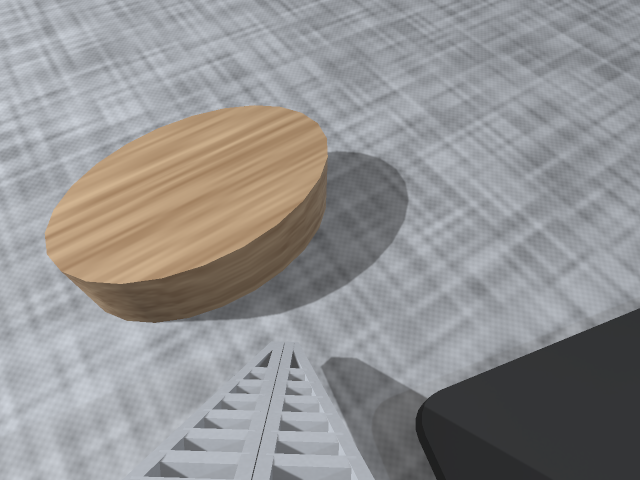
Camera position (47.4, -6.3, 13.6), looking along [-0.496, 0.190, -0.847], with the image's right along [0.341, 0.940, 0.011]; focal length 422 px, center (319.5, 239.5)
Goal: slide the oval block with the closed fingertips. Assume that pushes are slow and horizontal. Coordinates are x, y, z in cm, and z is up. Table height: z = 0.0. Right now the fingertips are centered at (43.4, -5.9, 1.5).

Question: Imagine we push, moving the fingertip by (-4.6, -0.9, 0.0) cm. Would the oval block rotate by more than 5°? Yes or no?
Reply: No

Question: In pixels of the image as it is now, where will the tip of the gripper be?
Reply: (220, 232)

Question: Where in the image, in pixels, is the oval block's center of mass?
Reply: (207, 208)
